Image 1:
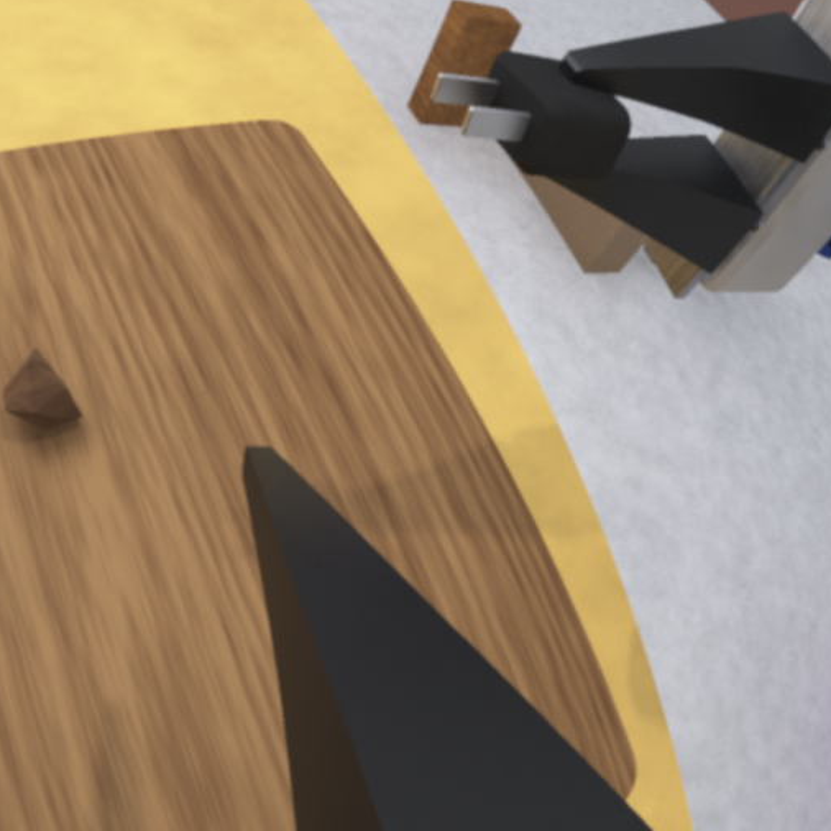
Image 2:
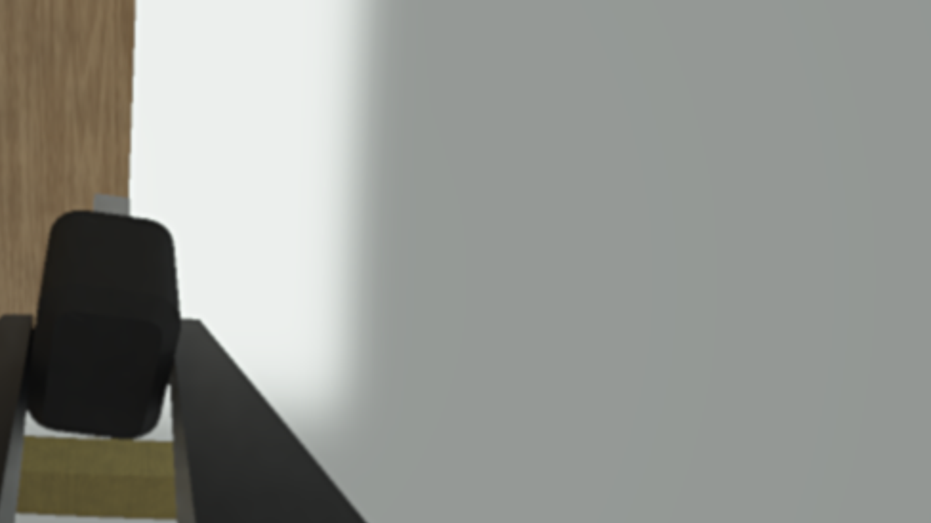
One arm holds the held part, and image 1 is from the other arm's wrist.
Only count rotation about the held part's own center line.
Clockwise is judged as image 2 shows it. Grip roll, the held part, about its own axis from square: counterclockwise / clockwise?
Clockwise
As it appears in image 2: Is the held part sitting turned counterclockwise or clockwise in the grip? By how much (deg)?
7° clockwise
